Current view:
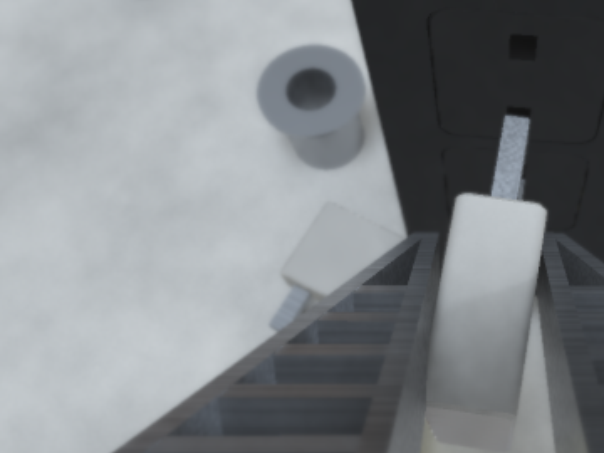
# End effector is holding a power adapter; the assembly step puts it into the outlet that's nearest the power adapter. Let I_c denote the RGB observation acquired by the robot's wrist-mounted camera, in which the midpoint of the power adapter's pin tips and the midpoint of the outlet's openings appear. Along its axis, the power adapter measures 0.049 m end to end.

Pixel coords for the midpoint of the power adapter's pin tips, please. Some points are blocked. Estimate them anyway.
(515,155)
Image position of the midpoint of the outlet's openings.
(520,84)
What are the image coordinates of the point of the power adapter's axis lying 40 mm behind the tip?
(478,376)
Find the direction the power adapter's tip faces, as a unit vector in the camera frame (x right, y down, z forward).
[0.15, -0.93, 0.33]
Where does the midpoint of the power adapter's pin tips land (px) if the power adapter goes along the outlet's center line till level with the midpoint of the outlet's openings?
(520,84)
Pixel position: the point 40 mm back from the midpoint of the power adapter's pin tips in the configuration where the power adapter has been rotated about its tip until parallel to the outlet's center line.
(499,377)
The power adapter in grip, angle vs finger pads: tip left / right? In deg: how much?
Right, 8.9°
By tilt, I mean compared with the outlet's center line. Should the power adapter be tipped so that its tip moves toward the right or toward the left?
Its tip should move toward the left.
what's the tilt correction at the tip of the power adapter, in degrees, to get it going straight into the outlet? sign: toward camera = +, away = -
-1.6°
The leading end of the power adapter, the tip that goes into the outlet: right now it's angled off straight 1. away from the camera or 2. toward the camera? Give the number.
2
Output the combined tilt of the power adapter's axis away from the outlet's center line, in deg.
5.0°
